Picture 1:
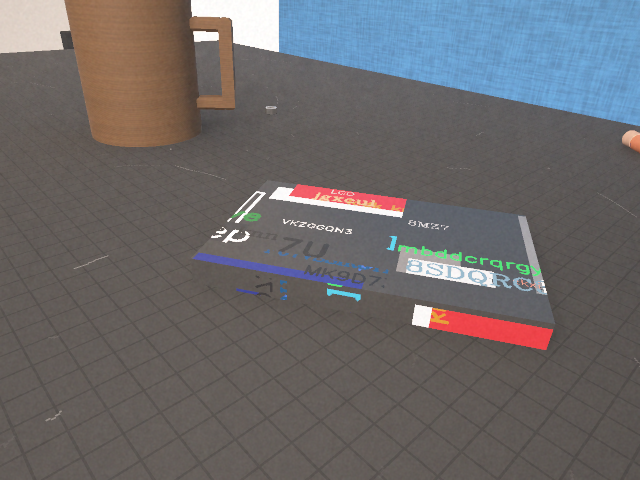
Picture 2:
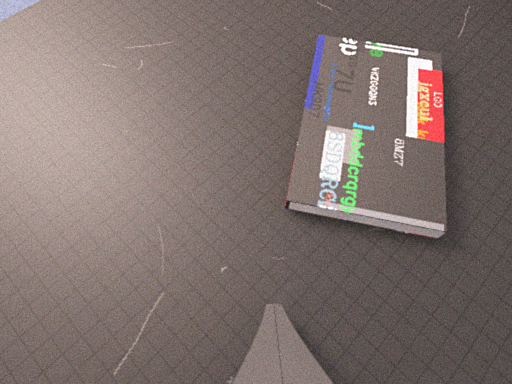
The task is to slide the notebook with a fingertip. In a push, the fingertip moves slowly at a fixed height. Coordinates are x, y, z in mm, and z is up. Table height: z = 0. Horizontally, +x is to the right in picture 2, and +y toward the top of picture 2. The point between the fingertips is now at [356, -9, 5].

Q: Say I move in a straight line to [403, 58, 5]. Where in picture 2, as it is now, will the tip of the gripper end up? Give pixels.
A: [352, 189]

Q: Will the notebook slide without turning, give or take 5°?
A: Yes.
